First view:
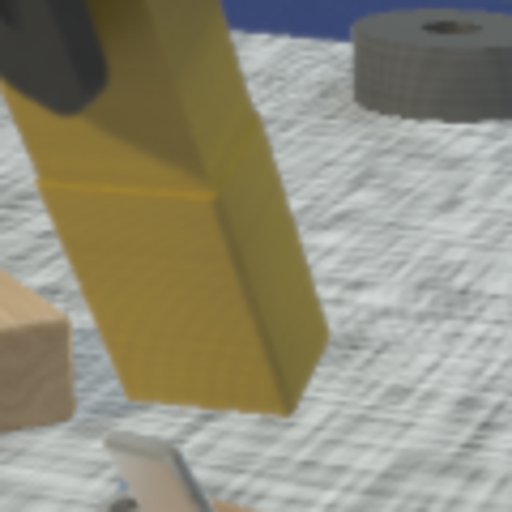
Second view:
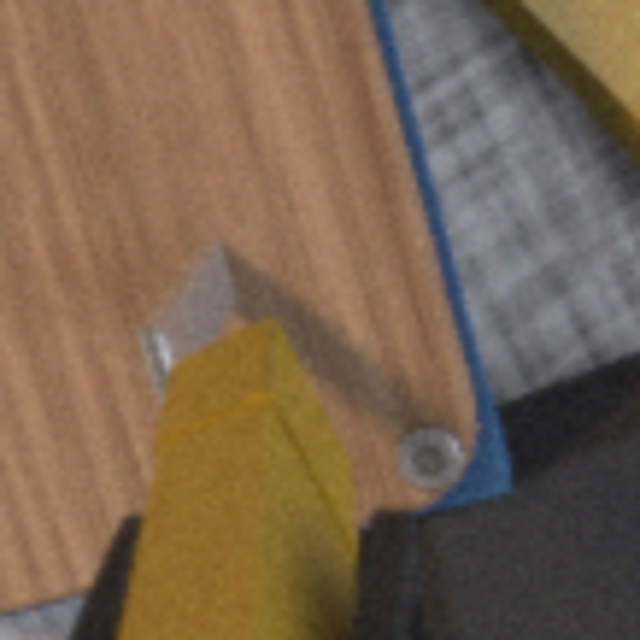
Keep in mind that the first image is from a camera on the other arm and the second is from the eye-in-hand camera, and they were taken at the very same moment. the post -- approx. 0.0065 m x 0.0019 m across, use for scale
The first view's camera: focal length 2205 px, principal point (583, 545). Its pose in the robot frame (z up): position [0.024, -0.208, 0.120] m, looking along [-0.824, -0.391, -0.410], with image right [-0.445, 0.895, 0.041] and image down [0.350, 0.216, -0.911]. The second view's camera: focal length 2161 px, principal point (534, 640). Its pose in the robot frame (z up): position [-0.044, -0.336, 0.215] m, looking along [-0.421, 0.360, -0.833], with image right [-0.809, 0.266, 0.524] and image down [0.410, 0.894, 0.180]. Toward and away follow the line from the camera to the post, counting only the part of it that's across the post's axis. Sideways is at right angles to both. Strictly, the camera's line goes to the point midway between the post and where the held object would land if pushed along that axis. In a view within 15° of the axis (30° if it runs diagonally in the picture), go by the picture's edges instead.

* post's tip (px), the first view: (138, 442)
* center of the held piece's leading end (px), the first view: (230, 368)
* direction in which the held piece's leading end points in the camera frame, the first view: [0.14, 0.64, 0.76]
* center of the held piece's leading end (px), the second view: (262, 416)
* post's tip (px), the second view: (160, 369)
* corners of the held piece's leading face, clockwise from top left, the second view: (167, 364), (273, 312), (354, 467), (251, 516)
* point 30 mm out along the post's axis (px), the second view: (91, 483)
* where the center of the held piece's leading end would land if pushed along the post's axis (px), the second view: (265, 409)
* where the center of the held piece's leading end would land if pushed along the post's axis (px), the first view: (239, 387)

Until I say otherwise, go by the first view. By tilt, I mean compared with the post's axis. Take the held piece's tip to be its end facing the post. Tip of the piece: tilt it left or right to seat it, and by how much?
Right by 4.9°

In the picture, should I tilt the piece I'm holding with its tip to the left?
No

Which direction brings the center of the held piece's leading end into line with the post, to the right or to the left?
left

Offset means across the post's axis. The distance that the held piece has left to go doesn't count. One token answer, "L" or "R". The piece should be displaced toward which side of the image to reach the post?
L

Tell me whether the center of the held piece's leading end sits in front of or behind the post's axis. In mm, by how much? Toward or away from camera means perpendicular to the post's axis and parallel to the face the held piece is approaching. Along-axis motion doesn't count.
0.2 mm behind

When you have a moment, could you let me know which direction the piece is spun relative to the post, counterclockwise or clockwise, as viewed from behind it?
Counterclockwise

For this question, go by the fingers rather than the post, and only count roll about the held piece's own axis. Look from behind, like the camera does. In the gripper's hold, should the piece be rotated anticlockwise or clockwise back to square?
It should be rotated clockwise by 23.2 degrees.
